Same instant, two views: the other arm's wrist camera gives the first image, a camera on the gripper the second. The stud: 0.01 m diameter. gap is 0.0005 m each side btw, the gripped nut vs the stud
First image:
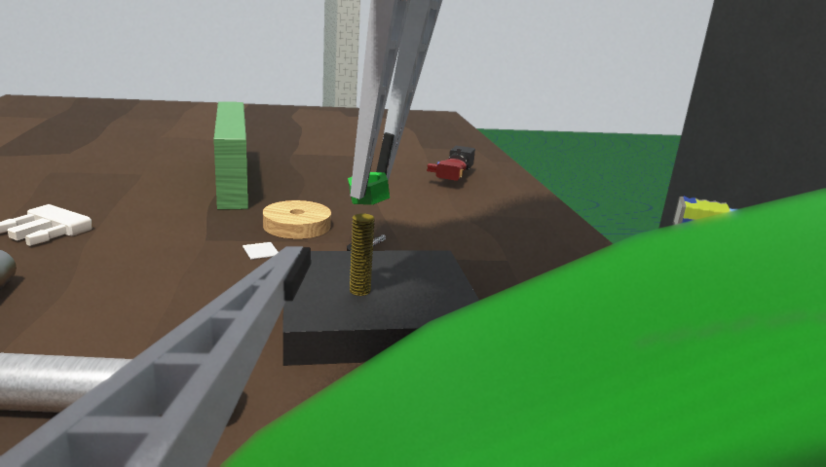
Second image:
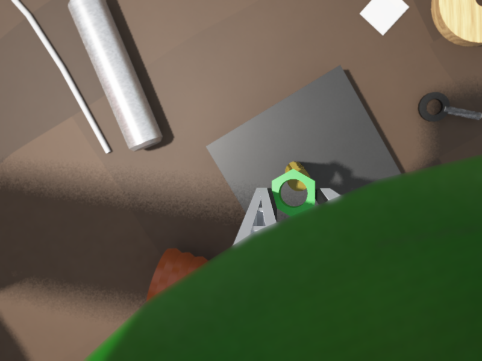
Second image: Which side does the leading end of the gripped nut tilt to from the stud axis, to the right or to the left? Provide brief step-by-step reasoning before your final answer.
Leading end at (294, 192)
10 mm back along its center line: (292, 193)
If it were straight, that would be at (295, 197)
The difference has a component of 2.9 px to the left
At about 2.71 px/mm, that's 2.9 / 2.71 = 1.1 mm
Its rear end leans asin(1.1 / 10) = 6° that way, so its leading end points to the right
=> right
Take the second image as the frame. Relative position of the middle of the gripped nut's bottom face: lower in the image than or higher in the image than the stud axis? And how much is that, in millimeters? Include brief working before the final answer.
Leading end at (294, 192), stud at (298, 180)
Gap along the axis ≈ 10.5 mm
Pushed straight on, it lands at (293, 188)
Its miss has a component of 8.2 px toward the bottom of the picture
Scale that way ≈ 2.32 px/mm
Offset = 8.2 / 2.32 = 3.5 mm
=> lower, 3.5 mm
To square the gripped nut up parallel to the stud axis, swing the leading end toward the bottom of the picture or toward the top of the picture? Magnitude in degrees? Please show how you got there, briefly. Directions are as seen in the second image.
Leading end at (294, 192)
10 mm back along its center line: (292, 193)
If it were straight, that would be at (295, 197)
The difference has a component of 3.7 px toward the top of the picture
At about 2.64 px/mm, that's 3.7 / 2.64 = 1.4 mm
Its rear end leans asin(1.4 / 10) = 8° that way, so its leading end points toward the bottom of the picture
=> up, 8 degrees
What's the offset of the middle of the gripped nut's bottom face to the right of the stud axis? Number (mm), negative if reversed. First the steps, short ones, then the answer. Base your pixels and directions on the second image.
Leading end at (294, 192), stud at (298, 180)
Gap along the axis ≈ 10.5 mm
Pushed straight on, it lands at (293, 188)
Its miss has a component of 5.5 px to the left
Scale that way ≈ 2.37 px/mm
Offset = 5.5 / 2.37 = 2.3 mm
=> -2.3
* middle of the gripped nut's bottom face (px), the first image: (370, 197)
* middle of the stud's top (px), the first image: (363, 217)
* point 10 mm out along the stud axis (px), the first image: (364, 195)
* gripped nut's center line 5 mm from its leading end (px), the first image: (368, 186)
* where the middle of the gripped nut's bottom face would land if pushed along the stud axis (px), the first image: (368, 220)
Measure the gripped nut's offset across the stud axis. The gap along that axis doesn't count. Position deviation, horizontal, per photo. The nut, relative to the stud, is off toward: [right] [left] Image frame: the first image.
Right
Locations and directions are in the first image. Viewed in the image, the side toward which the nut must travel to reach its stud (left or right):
Left
